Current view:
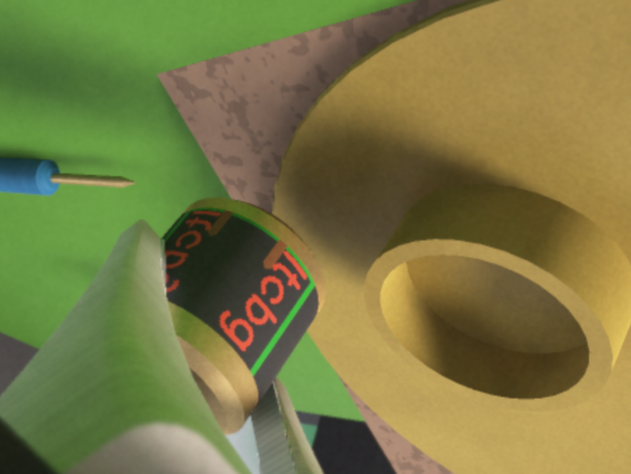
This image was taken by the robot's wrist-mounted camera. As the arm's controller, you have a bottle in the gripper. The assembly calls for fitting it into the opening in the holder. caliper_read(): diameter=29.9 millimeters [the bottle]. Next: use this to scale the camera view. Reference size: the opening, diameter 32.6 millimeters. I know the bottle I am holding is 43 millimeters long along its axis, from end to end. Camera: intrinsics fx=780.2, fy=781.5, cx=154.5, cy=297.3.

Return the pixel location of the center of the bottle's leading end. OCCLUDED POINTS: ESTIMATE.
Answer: [255, 254]

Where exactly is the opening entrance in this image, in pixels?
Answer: [477, 330]

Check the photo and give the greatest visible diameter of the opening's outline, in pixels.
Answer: 221 px

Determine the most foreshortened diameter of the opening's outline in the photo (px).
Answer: 125 px

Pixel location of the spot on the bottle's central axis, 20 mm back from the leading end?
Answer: [196, 334]

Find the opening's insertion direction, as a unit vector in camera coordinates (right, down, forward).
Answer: [0.56, -0.70, 0.45]

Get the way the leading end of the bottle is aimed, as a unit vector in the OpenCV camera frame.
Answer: [0.56, -0.70, 0.45]

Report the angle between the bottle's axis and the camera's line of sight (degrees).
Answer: 56°

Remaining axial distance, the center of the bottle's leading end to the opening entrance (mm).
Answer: 2.0 mm

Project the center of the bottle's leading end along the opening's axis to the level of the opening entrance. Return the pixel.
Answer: [261, 247]

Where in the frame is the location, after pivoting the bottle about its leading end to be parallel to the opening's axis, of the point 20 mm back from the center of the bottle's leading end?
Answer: [196, 334]

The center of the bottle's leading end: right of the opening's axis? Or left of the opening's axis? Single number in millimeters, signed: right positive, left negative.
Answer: -37.6

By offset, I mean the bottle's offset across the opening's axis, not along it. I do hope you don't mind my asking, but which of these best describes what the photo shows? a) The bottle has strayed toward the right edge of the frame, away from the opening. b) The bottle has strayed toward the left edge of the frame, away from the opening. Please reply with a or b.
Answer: b

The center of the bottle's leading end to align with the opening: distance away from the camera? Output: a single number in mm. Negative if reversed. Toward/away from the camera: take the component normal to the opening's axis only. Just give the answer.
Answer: -11.2

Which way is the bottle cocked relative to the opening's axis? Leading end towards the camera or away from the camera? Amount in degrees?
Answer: 0°

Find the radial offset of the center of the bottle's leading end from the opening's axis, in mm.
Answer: 39.2 mm
